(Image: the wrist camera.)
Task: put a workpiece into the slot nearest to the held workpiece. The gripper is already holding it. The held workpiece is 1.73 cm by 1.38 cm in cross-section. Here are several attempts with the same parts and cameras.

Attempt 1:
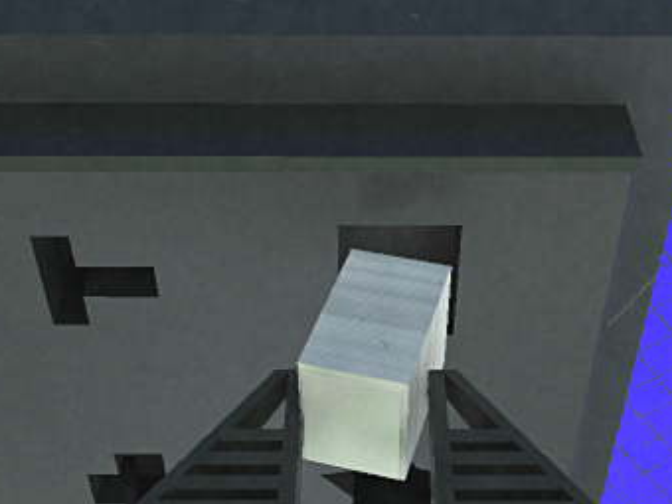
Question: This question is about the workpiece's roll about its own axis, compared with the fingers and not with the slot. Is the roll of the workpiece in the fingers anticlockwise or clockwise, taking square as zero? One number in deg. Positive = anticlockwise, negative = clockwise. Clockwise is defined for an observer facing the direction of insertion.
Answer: 0
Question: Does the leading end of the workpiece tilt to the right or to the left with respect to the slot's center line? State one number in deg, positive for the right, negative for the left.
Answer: 16
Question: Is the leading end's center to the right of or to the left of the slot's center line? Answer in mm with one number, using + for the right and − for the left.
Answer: 0.3
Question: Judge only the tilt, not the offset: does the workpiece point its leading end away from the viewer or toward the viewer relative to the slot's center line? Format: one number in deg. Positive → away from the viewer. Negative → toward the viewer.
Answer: 1
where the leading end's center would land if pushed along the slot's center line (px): (398, 244)

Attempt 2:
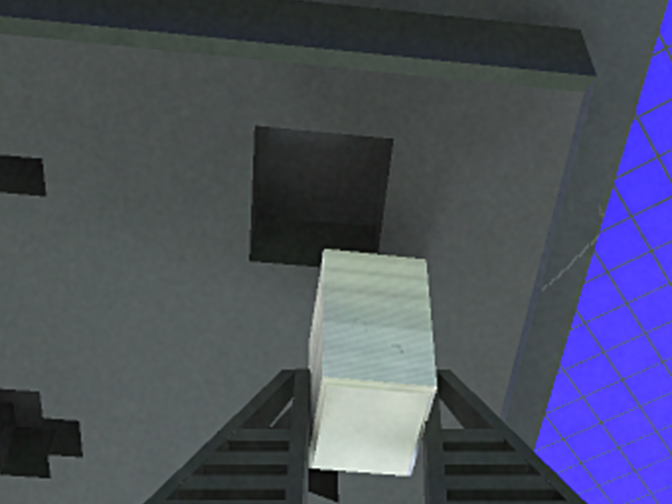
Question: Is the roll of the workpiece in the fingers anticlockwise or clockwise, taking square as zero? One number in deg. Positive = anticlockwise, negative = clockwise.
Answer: -9
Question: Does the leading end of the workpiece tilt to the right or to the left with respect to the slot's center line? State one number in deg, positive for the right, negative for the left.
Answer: -1
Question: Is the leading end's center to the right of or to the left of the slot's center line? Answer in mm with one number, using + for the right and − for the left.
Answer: 7.0
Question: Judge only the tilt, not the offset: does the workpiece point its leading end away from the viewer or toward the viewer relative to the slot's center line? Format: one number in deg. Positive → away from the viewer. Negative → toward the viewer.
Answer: -5
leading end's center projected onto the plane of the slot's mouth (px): (365, 268)

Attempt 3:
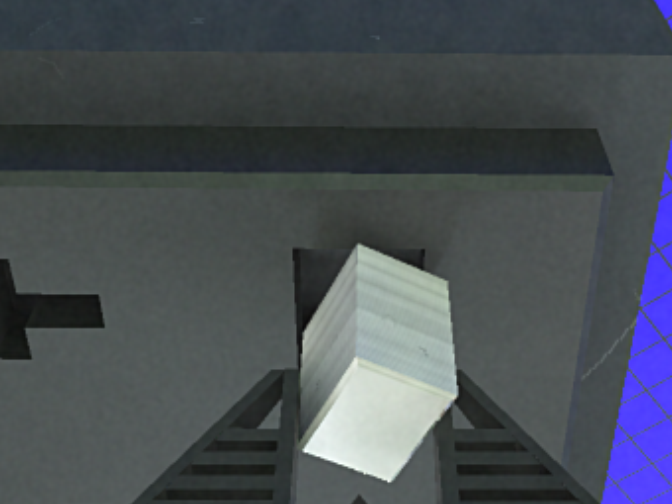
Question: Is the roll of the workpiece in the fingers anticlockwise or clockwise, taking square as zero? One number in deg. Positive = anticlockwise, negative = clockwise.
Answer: -27
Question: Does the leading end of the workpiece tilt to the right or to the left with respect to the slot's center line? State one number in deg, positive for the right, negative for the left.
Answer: -1
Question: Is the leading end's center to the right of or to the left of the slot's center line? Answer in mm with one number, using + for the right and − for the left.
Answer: 2.1
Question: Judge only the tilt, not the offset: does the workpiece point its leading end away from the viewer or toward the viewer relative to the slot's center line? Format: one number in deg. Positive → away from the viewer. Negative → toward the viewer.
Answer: -4
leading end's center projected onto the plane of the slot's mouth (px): (373, 294)

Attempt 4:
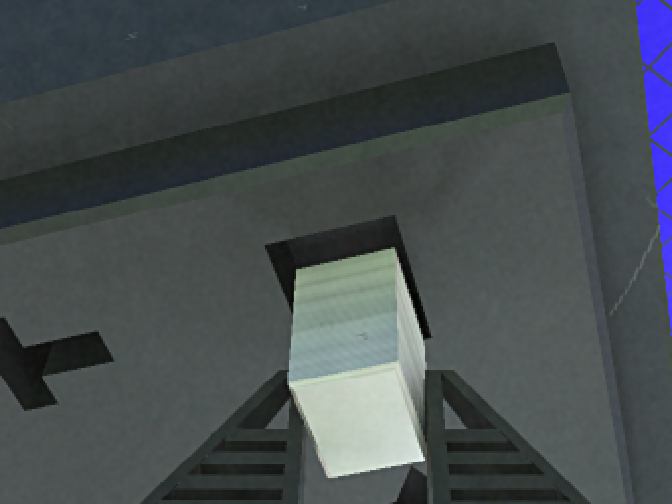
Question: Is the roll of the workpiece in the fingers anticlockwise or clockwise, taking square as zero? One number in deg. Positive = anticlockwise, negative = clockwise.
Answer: 15
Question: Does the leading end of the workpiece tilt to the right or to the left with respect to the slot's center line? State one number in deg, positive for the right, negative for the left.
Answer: 0
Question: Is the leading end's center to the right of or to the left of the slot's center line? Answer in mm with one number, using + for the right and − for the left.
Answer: 1.6
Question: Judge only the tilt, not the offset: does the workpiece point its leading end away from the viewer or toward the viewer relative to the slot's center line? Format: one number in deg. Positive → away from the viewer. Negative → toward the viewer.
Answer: 0
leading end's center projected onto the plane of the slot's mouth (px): (362, 302)

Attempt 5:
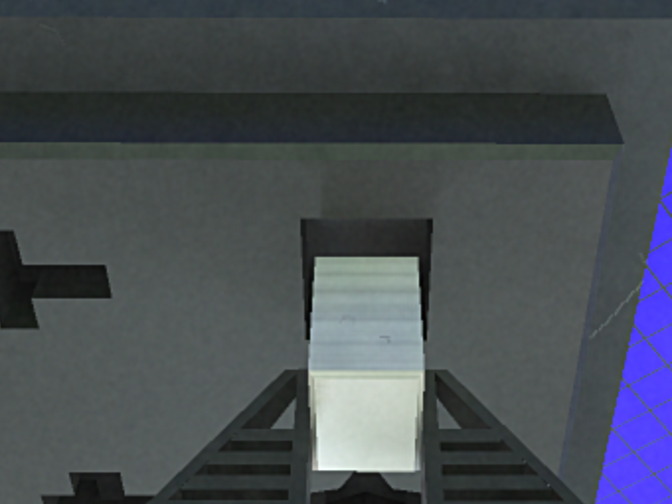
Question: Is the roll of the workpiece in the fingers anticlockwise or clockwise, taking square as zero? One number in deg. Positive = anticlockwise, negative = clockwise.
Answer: 0
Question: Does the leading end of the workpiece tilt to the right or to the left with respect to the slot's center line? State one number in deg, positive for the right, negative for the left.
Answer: 0
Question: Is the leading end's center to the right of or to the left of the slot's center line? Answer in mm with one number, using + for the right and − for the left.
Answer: 0.0
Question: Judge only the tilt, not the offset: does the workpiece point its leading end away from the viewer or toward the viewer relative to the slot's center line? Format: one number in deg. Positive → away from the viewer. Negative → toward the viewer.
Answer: 0
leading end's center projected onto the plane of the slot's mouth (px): (366, 282)

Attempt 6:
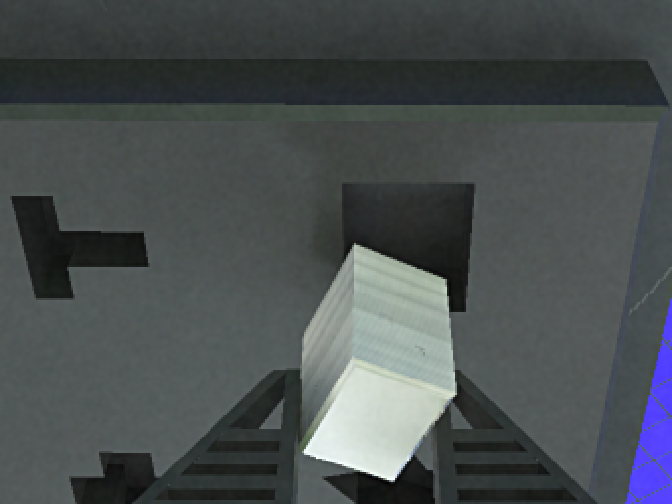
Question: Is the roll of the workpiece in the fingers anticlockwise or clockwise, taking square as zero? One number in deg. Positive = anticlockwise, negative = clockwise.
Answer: -25
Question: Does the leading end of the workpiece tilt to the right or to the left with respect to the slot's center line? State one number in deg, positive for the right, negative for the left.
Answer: 0
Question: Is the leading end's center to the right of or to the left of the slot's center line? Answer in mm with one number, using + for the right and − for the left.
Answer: -4.9
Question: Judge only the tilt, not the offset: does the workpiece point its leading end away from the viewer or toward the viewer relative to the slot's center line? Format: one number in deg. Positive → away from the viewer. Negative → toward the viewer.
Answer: -2
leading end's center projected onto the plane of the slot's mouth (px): (373, 276)

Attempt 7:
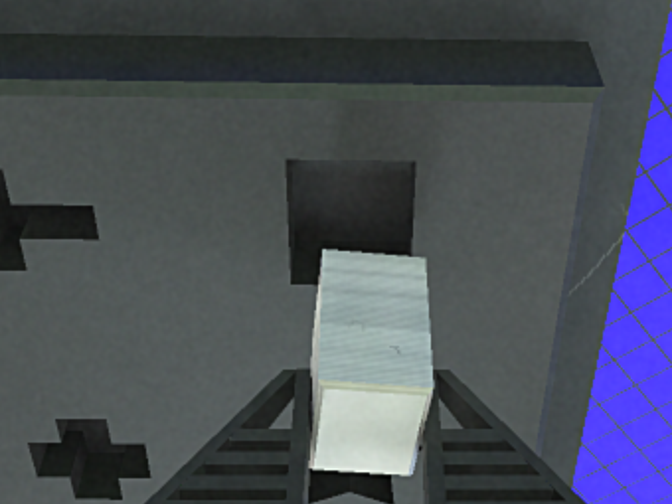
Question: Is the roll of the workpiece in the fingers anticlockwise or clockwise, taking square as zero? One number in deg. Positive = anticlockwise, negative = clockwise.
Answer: -7
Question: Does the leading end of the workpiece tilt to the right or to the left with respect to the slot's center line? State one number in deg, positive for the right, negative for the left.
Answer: 0
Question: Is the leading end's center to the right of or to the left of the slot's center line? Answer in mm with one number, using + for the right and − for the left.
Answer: 2.4
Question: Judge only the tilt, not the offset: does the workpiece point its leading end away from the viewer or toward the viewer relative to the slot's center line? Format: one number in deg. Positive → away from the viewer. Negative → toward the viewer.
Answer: -6
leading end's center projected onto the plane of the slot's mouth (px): (366, 244)

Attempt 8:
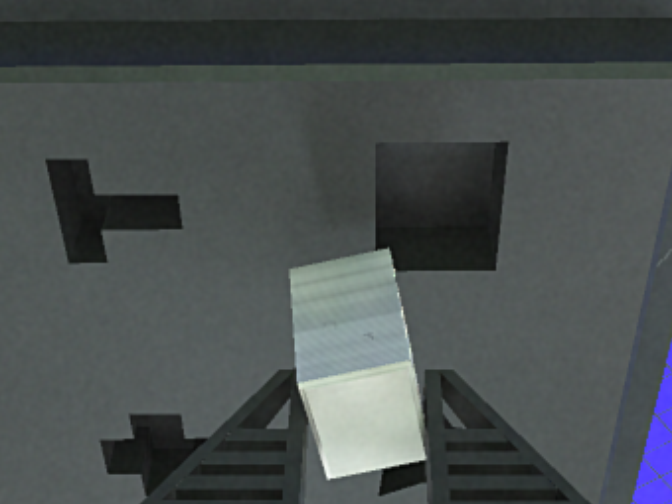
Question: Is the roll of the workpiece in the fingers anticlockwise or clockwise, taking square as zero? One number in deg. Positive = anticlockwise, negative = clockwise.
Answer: 11
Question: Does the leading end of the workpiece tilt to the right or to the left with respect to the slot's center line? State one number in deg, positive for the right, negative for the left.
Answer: -4
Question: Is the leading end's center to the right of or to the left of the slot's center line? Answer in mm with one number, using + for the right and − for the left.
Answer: -13.4
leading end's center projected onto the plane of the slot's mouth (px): (350, 256)
